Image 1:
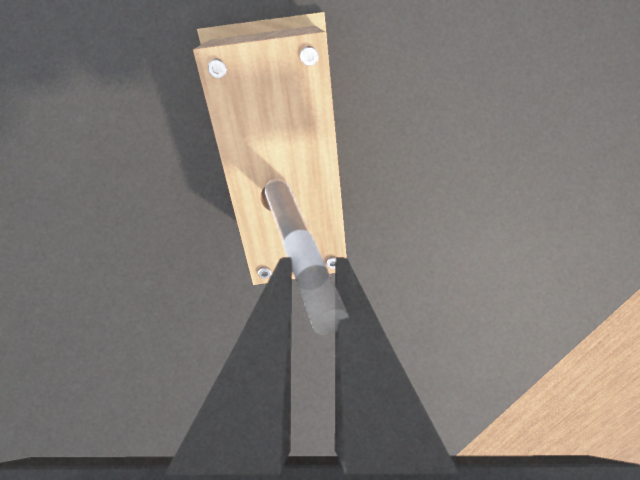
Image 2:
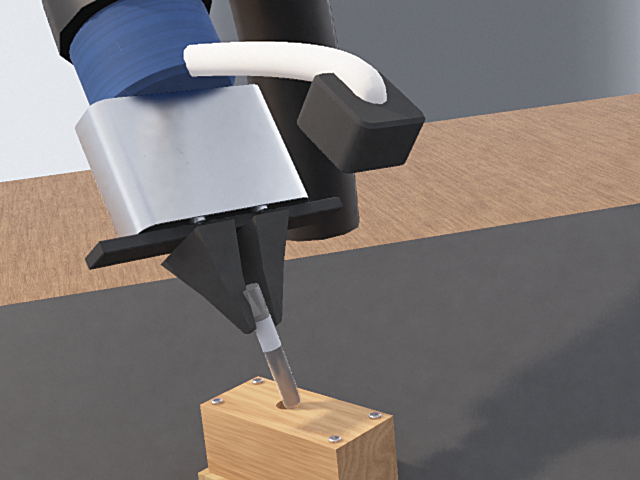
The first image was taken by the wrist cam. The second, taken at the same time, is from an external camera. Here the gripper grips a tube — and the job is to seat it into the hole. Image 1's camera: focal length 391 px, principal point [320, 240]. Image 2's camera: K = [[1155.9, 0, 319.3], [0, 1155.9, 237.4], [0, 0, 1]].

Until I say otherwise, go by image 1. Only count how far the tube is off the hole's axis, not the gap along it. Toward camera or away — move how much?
3.9 mm away from the camera.
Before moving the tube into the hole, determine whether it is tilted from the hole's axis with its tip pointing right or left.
Left
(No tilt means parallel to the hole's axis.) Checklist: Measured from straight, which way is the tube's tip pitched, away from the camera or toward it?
The tip is pitched 7° toward the camera.
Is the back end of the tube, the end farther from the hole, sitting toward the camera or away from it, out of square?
Away from it
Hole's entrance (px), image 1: [277, 197]
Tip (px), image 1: [276, 188]
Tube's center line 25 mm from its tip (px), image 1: [294, 232]
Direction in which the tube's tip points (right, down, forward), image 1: [-0.29, -0.61, 0.74]
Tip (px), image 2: [293, 404]
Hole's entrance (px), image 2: [288, 404]
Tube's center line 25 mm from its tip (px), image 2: [275, 355]
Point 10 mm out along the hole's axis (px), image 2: [286, 383]
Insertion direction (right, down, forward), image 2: [0.09, 0.96, 0.28]
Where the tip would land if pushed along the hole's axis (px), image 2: [294, 406]
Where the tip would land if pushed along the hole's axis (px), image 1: [276, 187]
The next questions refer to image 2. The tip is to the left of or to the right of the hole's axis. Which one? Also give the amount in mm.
2.3 mm right
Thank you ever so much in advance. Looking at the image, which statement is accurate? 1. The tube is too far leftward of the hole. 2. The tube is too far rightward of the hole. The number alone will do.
2
